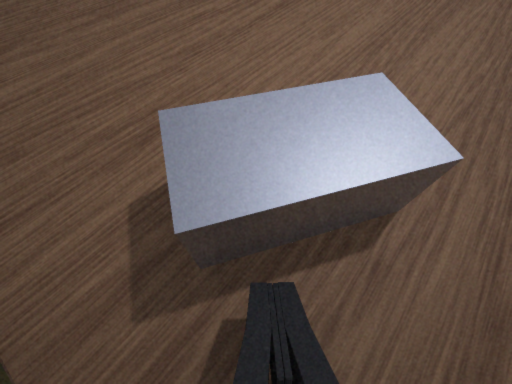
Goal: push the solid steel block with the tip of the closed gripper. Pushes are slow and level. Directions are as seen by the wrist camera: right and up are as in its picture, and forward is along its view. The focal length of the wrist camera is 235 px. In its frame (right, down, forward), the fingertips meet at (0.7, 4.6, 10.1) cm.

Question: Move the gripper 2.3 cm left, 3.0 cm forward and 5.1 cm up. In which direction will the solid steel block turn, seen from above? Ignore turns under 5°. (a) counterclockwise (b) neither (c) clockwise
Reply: c
